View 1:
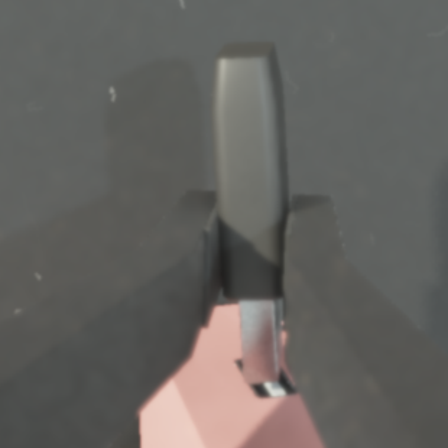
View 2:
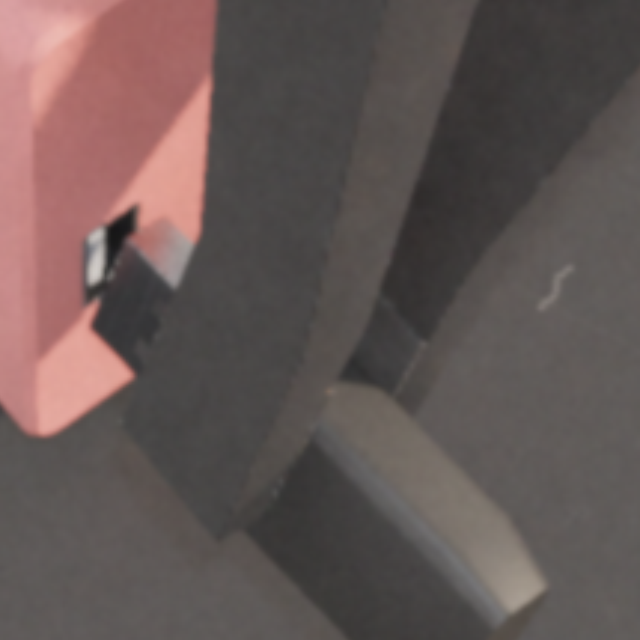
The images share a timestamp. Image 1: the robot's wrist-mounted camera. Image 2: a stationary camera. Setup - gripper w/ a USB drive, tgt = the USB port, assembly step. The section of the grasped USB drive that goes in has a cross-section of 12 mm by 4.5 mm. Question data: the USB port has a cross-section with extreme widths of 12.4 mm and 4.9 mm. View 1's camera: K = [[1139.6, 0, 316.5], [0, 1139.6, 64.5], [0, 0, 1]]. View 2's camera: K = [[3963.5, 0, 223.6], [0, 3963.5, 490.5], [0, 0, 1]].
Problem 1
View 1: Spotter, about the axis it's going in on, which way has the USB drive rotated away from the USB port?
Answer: Clockwise
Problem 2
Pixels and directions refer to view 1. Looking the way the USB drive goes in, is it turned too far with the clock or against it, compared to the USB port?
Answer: With it
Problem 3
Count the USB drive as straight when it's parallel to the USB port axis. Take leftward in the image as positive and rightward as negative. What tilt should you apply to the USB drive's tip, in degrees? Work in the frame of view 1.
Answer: 3°
